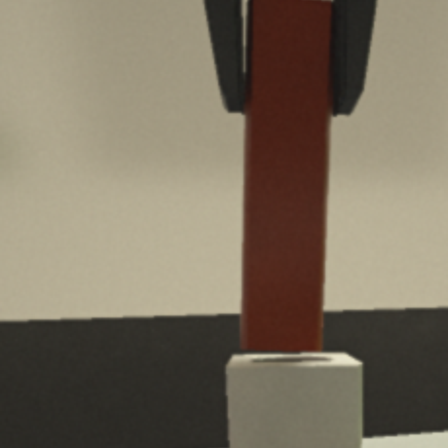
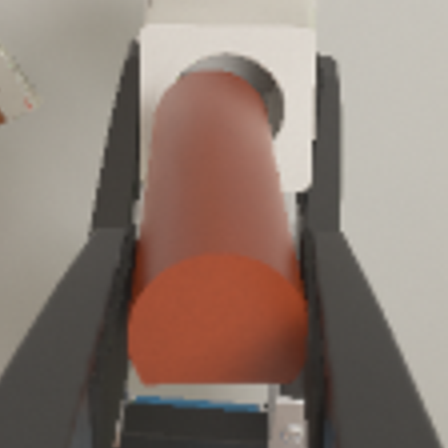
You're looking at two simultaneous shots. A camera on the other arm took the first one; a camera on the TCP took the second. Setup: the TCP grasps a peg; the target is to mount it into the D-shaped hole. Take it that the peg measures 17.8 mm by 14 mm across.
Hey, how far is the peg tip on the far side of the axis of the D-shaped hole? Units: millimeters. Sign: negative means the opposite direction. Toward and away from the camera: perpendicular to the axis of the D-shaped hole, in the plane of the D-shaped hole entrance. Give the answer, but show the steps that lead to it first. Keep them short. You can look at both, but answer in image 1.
Image 1: leading end at (281, 350), D-shaped hole at (292, 359)
Image 2: leading end at (210, 124), D-shaped hole at (227, 109)
Let g be the gap along the axis, d the offset away from image 1's camera, and s the offset to the right in image 1
s ≈ -2.4 mm
In image 1 it looks 2.1 mm out along the axis: 1.0 g + 0.09 d = 2.1
In image 2 it looks 2.4 mm out along the axis: 0.33 g - 0.94 d - 0.02 s = 2.4
Solving: g = 2.3 mm, d = -1.7 mm
Answer: -1.7
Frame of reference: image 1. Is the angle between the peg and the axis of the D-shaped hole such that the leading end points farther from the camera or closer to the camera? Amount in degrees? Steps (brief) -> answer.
If it were straight, the peg would be seen about 86° from end-on
It's seen about 88° from end-on
Its tail end leans 88 - 86 = 2° farther from the camera, so its leading end points closer to the camera
Answer: 2° closer
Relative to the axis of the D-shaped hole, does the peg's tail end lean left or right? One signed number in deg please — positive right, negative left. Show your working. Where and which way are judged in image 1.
Leading end at (281, 350)
50 mm back along its center line: (288, 101)
If it were straight, that would be at (275, 97)
The difference has a component of 13.0 px right
At about 4.98 px/mm, that's 13.0 / 4.98 = 2.6 mm
Its tail end leans asin(2.6 / 50) = 3° that way, so its leading end points left
Answer: 3
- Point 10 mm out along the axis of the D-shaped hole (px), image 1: (291, 313)
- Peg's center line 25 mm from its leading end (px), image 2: (213, 182)
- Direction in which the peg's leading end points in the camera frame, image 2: [-0.06, -0.25, 0.97]
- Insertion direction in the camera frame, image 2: [-0.01, -0.29, 0.96]
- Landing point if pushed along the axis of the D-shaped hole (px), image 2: (211, 119)
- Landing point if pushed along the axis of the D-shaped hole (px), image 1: (281, 360)
